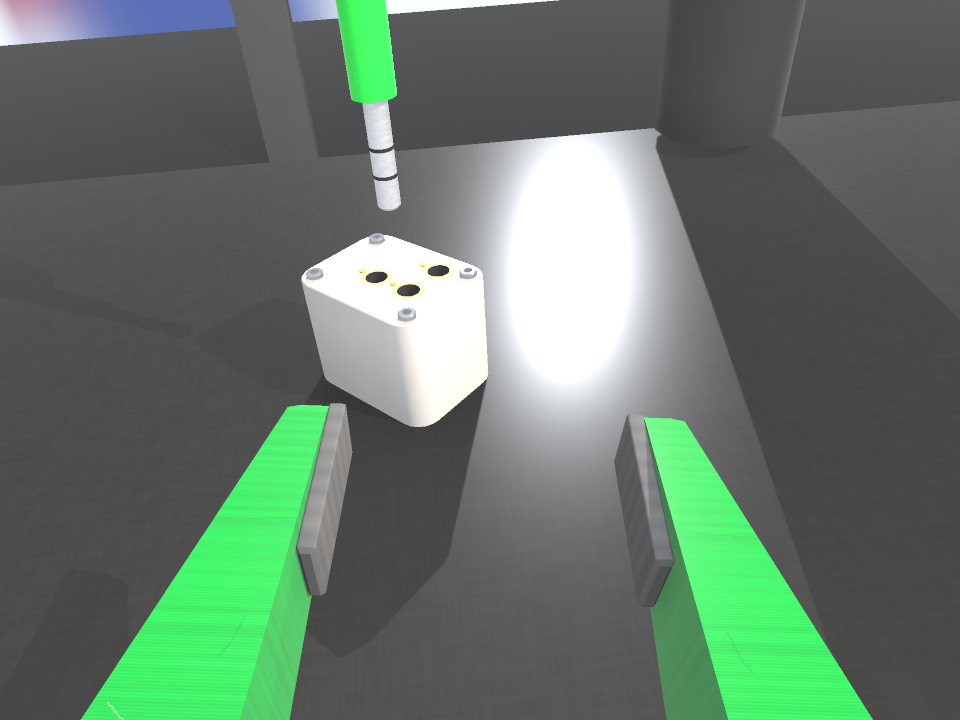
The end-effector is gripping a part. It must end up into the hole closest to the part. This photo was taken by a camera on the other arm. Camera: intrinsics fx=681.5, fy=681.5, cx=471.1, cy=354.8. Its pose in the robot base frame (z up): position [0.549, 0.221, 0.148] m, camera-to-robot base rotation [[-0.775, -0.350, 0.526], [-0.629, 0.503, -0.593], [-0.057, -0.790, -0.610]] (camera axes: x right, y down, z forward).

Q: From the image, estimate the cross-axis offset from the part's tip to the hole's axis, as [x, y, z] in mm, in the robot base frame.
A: [-0.3, -2.5, 0.0]

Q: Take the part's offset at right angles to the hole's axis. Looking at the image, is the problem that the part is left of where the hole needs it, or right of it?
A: It's left of it.

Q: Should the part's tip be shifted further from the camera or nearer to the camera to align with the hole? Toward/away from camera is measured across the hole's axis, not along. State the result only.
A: Further

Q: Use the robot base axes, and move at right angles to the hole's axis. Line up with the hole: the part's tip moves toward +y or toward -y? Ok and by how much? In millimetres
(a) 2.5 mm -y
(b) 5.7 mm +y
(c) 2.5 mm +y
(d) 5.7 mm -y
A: a

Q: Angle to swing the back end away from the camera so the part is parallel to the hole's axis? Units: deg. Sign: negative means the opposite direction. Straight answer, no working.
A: 0

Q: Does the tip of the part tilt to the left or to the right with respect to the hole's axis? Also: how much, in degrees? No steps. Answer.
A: 0°

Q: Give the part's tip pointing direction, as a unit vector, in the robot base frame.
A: [0.00, 0.00, -1.00]
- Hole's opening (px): (408,290)
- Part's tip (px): (389,207)
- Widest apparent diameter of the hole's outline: 23 px
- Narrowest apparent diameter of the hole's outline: 12 px
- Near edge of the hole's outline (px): (409,296)
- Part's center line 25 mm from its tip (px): (377,115)
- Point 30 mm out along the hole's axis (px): (396,197)
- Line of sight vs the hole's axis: 58°
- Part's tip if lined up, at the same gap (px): (397,204)
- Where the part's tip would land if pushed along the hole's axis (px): (402,293)
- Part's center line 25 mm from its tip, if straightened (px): (377,115)
